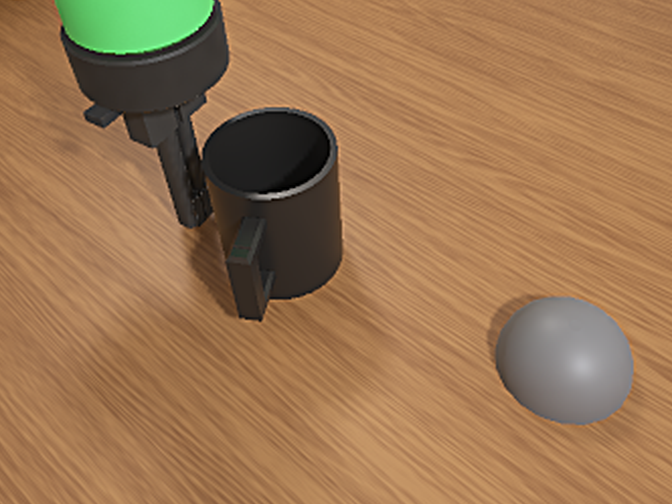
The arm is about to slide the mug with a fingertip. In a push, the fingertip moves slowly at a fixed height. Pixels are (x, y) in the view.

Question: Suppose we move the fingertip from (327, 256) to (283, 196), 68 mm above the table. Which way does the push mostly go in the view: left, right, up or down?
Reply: up

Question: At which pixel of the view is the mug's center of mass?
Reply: (275, 220)

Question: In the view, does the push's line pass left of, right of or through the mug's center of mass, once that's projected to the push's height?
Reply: Through it

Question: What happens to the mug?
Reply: It slides along with almost no turn.
